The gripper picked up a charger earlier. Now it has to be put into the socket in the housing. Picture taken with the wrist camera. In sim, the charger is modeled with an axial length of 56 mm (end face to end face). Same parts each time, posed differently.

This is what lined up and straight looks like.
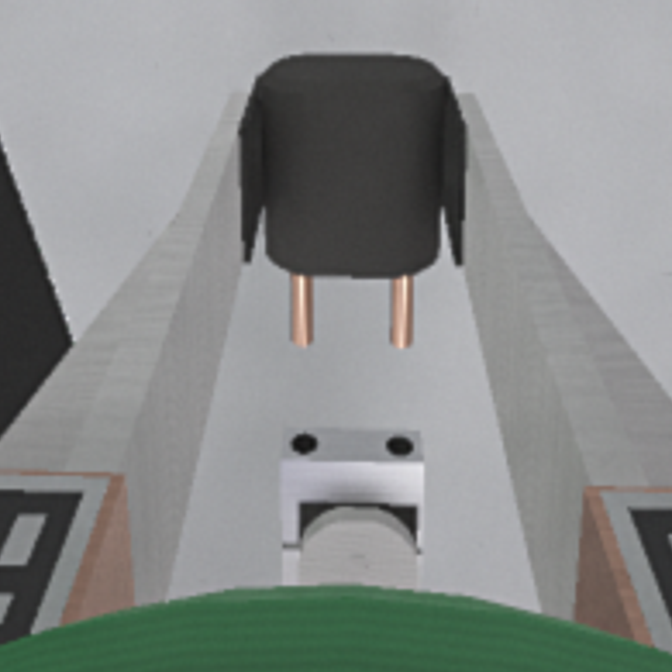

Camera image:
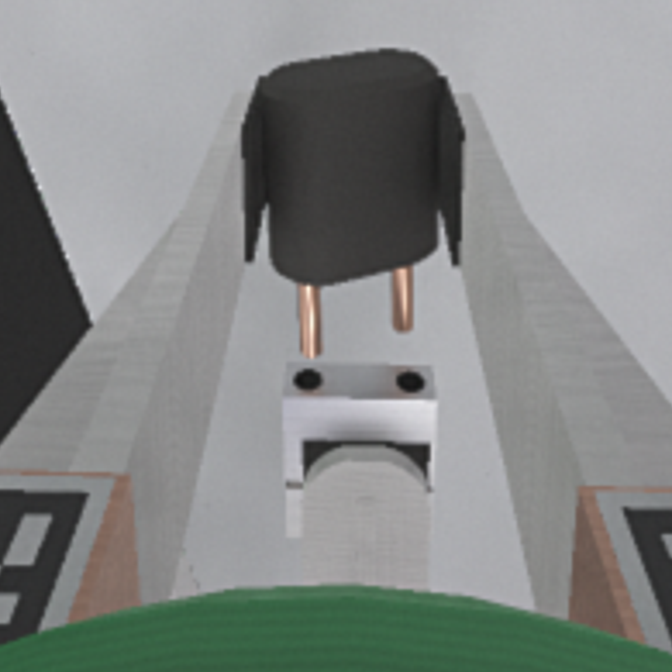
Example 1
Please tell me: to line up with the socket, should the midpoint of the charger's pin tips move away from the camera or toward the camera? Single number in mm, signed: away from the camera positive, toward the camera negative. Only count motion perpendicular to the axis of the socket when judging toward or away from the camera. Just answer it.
-7.8
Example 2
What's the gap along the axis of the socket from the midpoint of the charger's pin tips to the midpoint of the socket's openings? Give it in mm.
2.6 mm

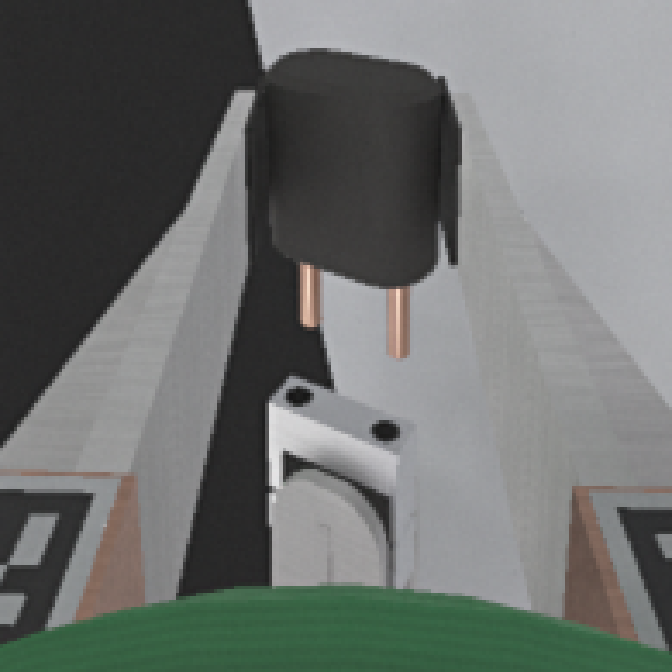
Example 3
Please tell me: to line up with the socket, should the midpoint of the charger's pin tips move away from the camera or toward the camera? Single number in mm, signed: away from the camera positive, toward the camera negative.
-4.5
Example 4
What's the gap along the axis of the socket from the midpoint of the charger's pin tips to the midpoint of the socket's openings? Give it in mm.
13.6 mm

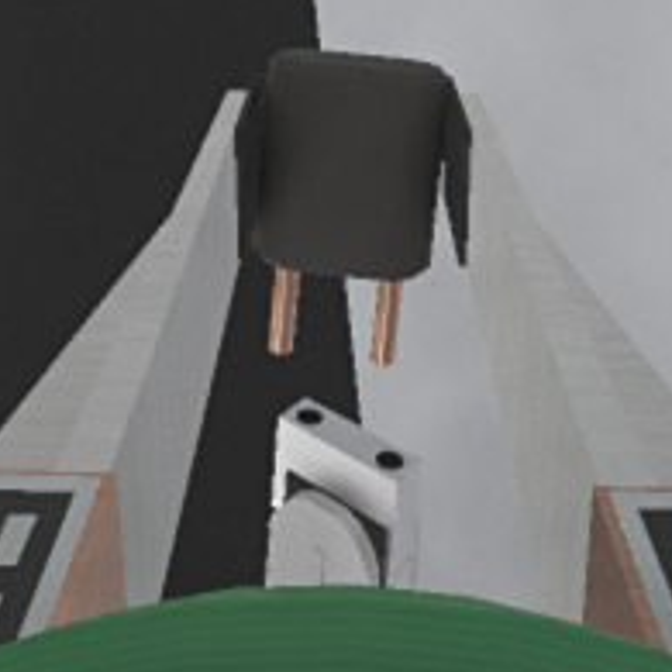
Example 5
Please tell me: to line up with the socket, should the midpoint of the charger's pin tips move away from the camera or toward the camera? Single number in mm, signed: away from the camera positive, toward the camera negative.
6.3
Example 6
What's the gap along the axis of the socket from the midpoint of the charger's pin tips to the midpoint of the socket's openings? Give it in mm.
20.2 mm

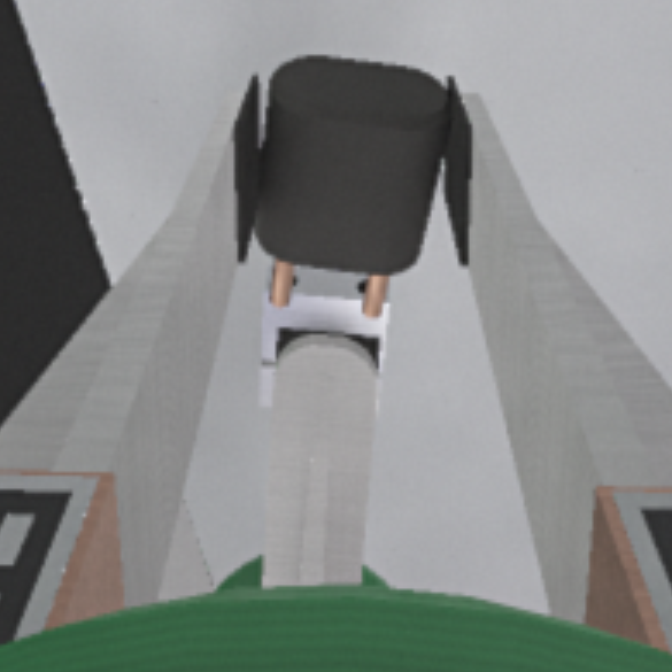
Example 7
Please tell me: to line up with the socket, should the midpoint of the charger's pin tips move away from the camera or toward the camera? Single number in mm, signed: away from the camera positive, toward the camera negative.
16.2
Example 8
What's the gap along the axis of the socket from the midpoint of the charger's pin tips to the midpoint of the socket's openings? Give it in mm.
7.7 mm
